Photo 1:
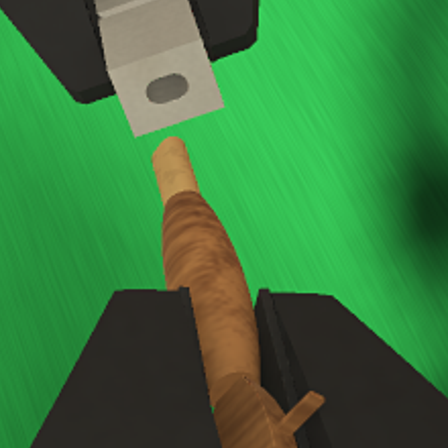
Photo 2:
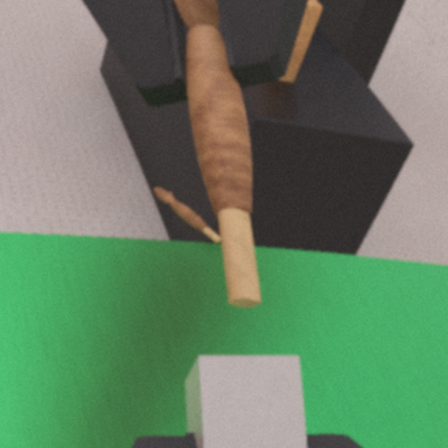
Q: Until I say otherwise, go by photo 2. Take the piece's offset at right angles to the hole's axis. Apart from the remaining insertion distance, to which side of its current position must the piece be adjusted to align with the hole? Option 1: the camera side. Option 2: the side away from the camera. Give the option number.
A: 1
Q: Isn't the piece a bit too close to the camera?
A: No
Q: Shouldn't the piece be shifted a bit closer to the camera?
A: Yes
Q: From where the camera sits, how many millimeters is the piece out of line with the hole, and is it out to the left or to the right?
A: 1.2 mm, to the right
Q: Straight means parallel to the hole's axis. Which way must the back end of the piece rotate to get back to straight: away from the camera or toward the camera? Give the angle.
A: Away from the camera, 4°
